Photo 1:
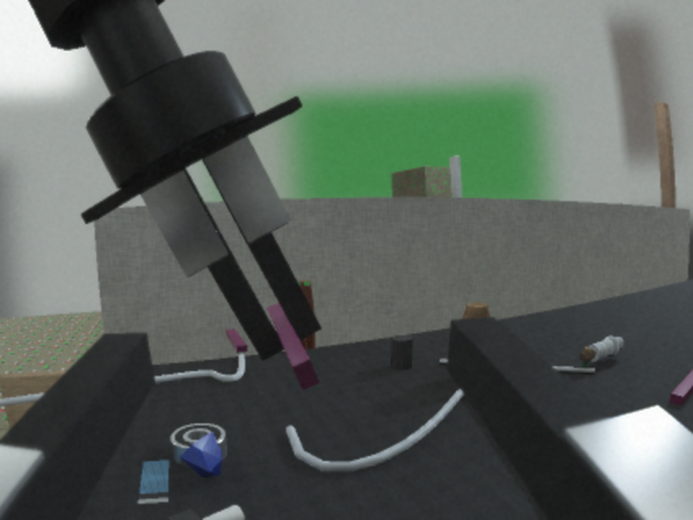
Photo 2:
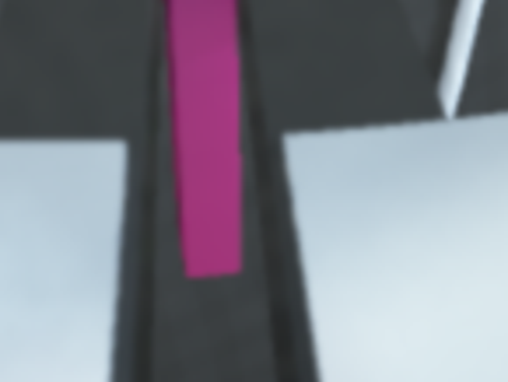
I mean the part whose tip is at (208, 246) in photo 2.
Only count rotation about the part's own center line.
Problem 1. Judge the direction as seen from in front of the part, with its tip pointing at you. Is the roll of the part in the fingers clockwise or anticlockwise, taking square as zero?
clockwise

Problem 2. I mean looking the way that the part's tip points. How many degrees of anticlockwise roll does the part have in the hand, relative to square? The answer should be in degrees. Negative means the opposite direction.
6
